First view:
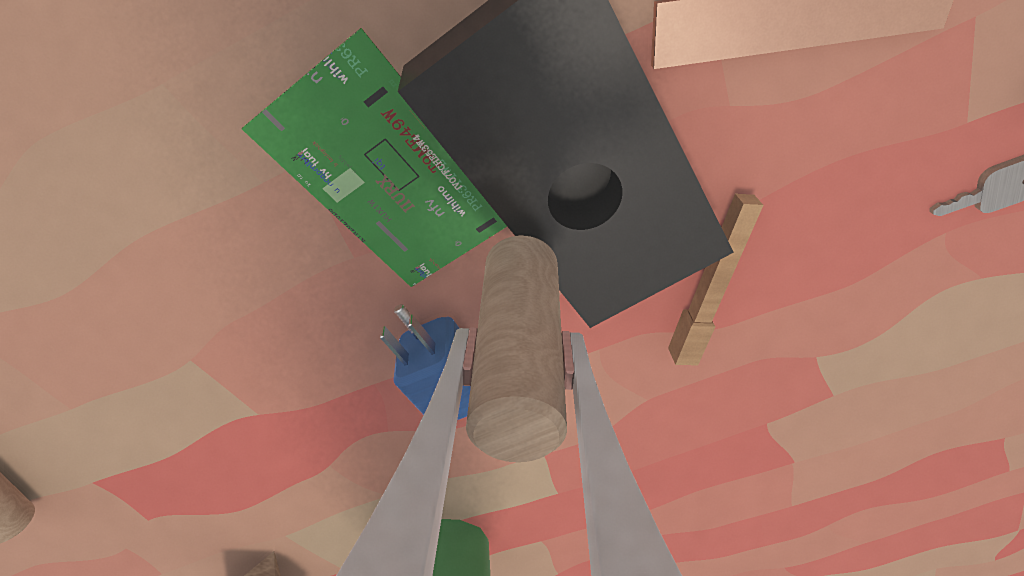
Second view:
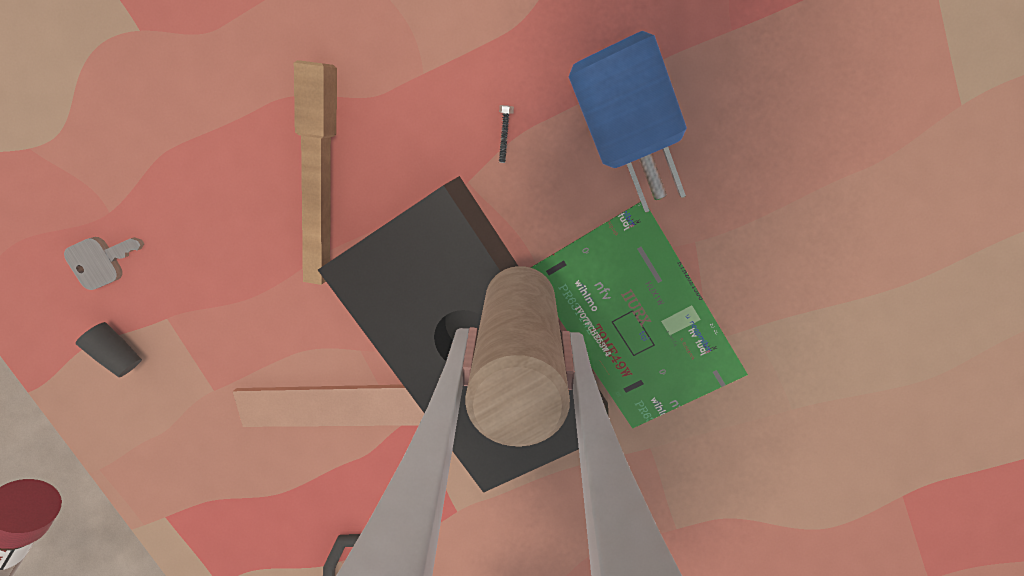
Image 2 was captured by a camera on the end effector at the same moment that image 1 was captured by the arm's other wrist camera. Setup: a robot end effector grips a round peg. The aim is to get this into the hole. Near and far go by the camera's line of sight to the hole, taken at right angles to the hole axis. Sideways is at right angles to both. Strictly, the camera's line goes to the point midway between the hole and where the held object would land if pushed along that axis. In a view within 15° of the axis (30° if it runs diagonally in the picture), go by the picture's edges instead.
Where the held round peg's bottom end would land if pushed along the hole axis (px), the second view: [522, 292]
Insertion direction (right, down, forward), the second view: [0.14, -0.32, 0.94]
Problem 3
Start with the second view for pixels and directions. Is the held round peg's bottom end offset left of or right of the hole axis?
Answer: Right
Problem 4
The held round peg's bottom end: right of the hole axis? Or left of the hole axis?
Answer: Right
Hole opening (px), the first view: [585, 197]
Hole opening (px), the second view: [465, 340]
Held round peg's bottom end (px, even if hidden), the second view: [520, 297]
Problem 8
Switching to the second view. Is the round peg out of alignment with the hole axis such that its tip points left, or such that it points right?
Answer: Left
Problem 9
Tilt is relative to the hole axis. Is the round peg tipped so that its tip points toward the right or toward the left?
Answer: Its tip points toward the left.
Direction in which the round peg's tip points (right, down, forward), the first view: [0.03, -0.61, 0.79]
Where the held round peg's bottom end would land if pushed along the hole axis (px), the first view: [520, 253]
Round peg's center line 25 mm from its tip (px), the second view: [519, 325]
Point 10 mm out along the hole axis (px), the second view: [459, 351]
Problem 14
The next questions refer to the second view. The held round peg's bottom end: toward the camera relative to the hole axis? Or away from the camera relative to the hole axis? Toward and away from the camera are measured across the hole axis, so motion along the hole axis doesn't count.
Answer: Toward
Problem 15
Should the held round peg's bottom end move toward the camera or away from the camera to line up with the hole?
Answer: Away
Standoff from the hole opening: 5.8 mm
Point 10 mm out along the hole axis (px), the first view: [591, 213]
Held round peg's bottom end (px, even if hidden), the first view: [521, 262]
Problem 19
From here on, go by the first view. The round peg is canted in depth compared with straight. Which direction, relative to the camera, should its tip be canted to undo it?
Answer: Toward the camera
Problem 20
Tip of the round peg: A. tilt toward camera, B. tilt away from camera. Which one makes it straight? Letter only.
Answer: A
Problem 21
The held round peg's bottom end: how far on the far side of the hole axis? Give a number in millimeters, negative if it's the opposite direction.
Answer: 14.7
